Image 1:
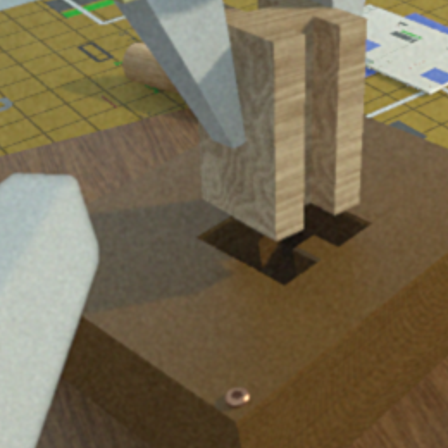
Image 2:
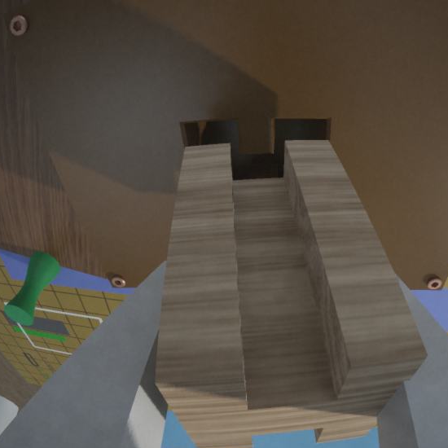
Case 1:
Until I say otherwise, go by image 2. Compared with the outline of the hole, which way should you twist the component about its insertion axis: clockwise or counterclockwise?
Twist it counterclockwise.

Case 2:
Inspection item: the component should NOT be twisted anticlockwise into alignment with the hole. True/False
False

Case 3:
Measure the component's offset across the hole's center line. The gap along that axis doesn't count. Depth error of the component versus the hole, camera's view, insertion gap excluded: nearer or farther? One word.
nearer

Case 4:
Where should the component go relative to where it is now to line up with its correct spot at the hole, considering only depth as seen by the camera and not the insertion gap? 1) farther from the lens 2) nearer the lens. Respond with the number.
1

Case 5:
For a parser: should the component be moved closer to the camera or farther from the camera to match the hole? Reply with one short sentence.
It should be moved farther from the camera.

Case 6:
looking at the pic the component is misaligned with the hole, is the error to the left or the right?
to the right

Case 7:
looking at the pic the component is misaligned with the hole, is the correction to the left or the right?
to the left

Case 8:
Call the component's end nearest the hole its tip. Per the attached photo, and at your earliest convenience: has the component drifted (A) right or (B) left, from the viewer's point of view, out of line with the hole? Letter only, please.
A

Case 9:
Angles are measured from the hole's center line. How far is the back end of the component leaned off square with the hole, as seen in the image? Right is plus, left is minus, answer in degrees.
8°
